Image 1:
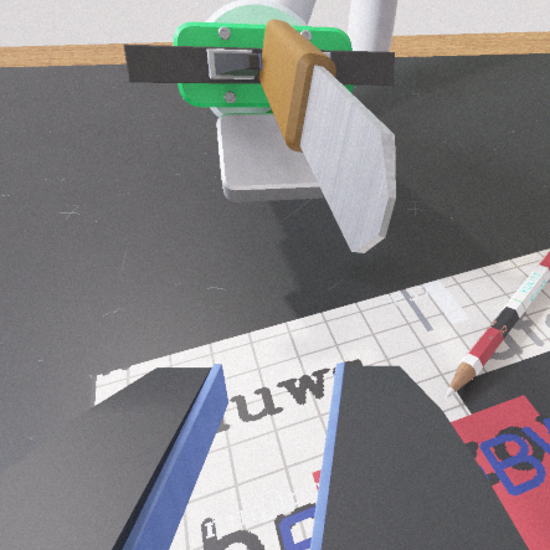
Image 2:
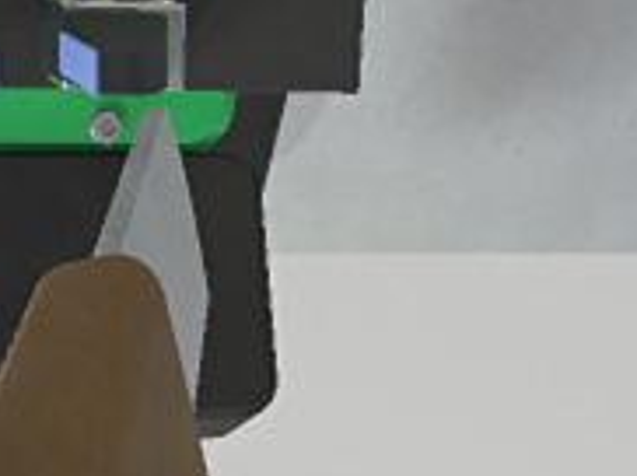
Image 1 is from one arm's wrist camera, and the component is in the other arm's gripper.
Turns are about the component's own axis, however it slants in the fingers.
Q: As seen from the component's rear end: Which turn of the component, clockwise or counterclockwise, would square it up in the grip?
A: clockwise

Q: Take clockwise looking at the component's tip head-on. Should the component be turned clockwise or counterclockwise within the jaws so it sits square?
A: counterclockwise

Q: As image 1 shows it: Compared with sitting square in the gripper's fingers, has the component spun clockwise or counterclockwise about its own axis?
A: clockwise

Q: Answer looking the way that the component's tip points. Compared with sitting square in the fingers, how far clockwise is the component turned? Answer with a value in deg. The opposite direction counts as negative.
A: -12
